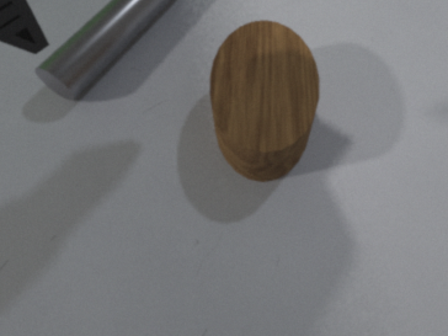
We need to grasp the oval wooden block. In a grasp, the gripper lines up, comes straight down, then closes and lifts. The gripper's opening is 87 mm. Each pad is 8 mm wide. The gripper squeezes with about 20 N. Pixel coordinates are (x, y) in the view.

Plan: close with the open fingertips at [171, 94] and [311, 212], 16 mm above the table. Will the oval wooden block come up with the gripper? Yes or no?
No
